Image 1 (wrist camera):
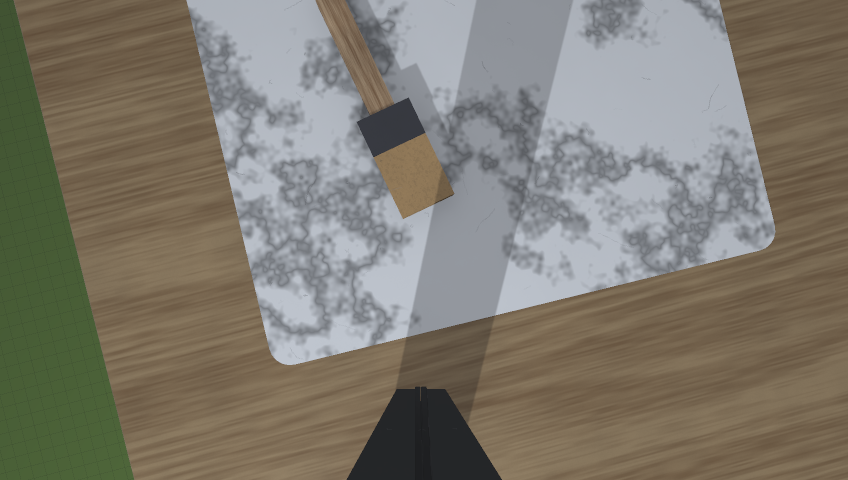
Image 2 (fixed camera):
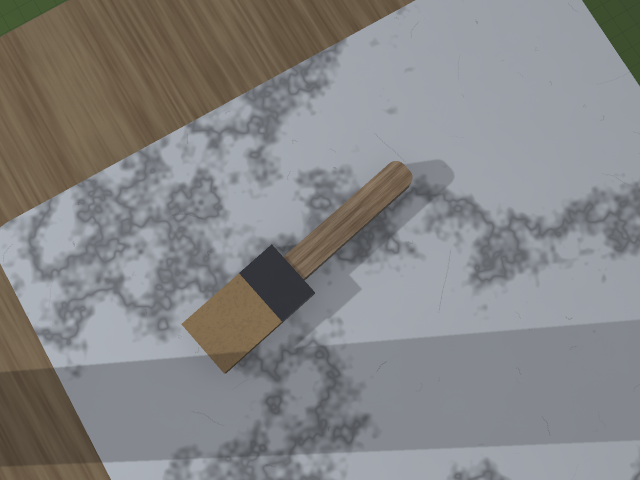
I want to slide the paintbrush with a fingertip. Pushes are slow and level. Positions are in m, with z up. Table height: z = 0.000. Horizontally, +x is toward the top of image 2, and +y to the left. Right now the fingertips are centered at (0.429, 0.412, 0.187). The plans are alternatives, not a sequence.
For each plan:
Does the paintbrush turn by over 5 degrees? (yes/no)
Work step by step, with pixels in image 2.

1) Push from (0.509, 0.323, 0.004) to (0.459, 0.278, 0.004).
Center of mass: (291, 271)
Path: (231, 239) to (304, 321)
Looking along the push, its line passes 0.014 m right of the center of mass.
Pushing on the right turns it counterclockwise.
Answer: yes

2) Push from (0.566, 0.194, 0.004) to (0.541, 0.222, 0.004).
Center of mass: (291, 271)
Path: (440, 148) to (396, 187)
Looking along the push, its line passes 0.004 m left of the center of mass.
That leaves almost no lever to turn it.
Answer: no
